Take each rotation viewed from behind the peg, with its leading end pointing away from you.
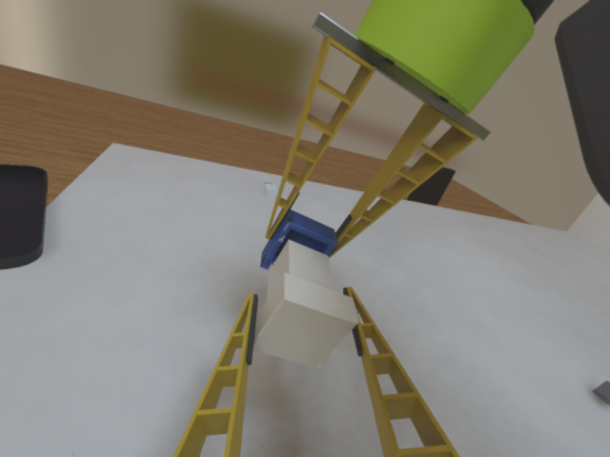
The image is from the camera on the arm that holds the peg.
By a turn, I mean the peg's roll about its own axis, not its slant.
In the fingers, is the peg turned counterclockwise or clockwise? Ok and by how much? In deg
31 degrees clockwise
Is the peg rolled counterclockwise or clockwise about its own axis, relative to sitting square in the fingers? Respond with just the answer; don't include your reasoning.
Clockwise
